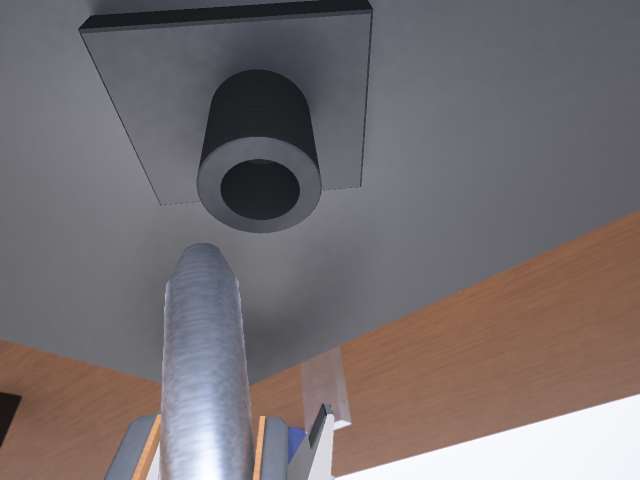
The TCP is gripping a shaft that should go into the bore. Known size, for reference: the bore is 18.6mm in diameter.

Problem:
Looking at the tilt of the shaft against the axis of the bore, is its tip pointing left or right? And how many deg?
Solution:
Left, 7 deg

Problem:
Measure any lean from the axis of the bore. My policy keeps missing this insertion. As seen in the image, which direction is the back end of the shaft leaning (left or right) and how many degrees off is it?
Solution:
Right, 7 degrees

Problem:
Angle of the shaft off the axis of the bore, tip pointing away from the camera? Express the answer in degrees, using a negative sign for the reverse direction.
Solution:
-5

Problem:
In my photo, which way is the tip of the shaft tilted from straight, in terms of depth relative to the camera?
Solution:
Toward the camera

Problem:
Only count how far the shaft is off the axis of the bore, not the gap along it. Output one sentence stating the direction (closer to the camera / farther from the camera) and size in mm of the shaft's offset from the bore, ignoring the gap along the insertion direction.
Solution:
The shaft is 22 mm farther from the camera.

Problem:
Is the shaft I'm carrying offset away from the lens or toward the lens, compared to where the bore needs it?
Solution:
It's offset away from the lens.
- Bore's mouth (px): (260, 191)
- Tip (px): (202, 253)
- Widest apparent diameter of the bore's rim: 80 px
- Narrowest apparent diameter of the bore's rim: 61 px
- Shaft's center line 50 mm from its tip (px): (208, 467)
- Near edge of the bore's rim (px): (265, 159)
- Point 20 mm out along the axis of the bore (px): (260, 256)
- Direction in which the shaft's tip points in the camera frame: [-0.21, -0.79, 0.58]
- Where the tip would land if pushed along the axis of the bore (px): (202, 250)
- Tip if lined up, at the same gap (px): (260, 195)
